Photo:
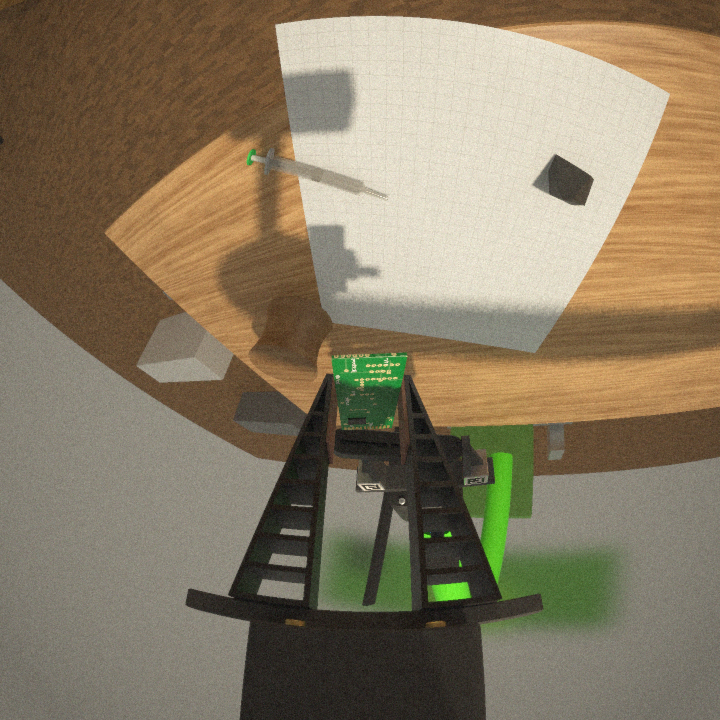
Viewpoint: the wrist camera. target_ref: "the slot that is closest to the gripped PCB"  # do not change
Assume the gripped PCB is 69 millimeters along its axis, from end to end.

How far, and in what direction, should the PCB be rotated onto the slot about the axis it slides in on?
7 degrees clockwise
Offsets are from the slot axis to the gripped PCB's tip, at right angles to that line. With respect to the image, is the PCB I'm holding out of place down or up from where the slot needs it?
up
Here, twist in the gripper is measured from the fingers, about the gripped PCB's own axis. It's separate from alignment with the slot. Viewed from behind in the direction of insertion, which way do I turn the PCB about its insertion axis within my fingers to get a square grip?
Clockwise
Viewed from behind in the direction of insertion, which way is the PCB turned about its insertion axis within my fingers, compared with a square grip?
Anticlockwise
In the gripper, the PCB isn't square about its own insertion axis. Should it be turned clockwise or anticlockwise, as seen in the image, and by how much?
clockwise, 4°
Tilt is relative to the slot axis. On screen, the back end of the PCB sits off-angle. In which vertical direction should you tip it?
Down
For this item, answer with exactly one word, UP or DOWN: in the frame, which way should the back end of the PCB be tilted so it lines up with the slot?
DOWN
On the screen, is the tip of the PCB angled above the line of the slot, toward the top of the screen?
No
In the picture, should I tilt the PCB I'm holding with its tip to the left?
Yes
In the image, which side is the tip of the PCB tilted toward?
Right
